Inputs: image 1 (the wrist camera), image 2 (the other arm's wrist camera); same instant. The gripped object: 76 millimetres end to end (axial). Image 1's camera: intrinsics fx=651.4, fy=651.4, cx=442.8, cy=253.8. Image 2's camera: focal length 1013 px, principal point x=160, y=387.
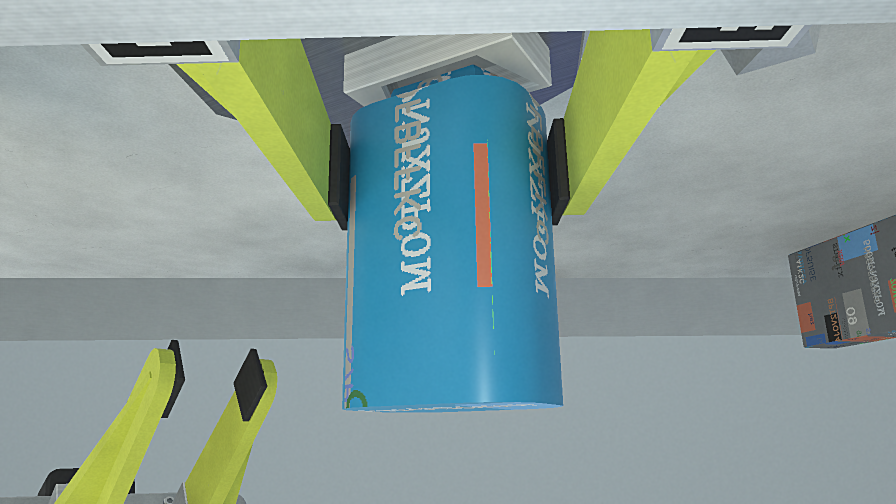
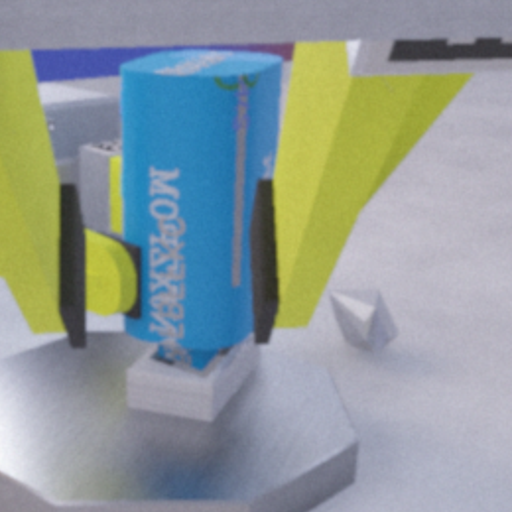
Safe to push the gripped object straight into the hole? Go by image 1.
Yes. It's lined up and straight, so push it straight in.
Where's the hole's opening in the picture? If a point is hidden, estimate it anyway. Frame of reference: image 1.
x=447, y=90
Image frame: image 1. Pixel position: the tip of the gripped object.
x=447, y=90
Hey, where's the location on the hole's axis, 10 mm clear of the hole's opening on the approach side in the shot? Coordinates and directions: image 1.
x=448, y=126
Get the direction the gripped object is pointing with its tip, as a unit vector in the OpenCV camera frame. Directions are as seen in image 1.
[-0.01, -0.96, 0.27]
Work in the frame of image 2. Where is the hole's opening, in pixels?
x=198, y=346
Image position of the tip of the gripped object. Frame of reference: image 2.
x=197, y=345
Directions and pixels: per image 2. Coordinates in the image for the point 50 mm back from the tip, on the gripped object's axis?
x=201, y=167
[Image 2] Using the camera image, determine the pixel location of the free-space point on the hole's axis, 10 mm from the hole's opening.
x=198, y=312
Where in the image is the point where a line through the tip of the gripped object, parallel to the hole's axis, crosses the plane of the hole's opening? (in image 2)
x=197, y=346
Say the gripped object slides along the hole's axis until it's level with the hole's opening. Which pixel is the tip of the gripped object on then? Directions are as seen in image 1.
x=447, y=89
